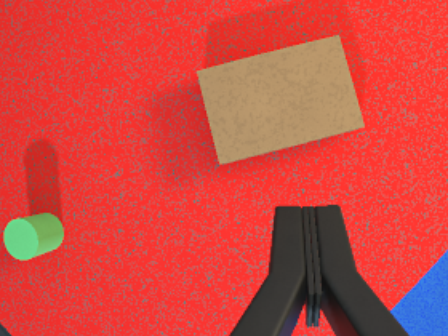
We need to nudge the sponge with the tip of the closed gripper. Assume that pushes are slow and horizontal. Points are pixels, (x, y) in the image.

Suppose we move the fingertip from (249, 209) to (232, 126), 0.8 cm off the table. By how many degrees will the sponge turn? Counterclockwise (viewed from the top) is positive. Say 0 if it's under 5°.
-24
